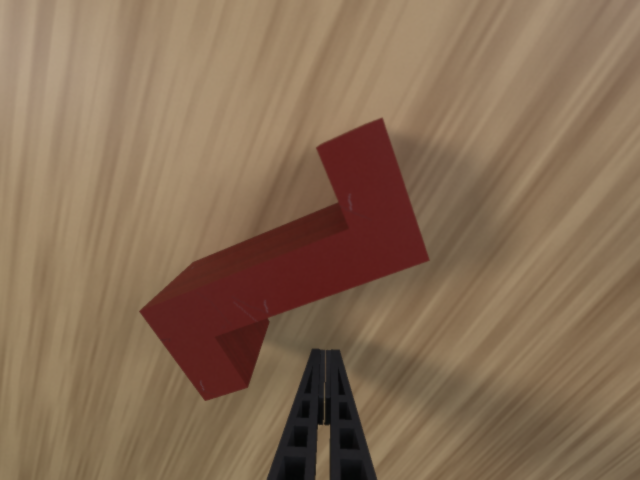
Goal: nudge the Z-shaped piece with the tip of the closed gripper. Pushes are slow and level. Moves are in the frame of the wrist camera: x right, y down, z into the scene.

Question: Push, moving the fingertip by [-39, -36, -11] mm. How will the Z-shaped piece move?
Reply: It slides, and turns clockwise by about 30° (seen from above).
